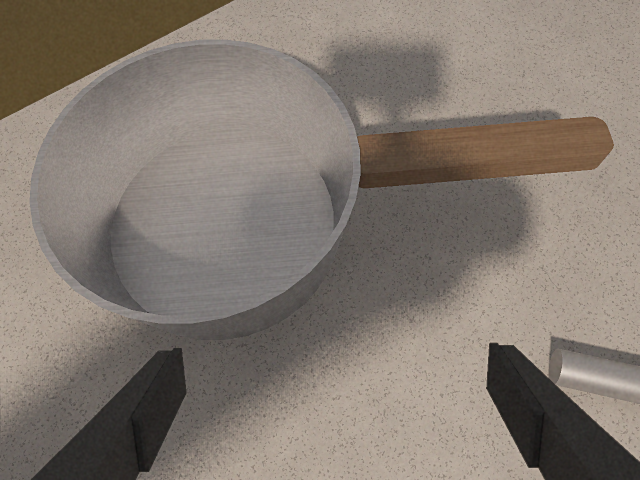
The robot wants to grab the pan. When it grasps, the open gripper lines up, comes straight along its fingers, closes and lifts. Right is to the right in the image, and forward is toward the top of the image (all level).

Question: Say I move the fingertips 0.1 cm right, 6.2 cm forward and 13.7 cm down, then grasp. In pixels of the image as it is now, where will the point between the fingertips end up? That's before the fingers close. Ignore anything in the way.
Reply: (337, 298)

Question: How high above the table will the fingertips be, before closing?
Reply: 1.5 cm

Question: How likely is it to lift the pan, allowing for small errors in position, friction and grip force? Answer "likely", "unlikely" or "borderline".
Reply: unlikely
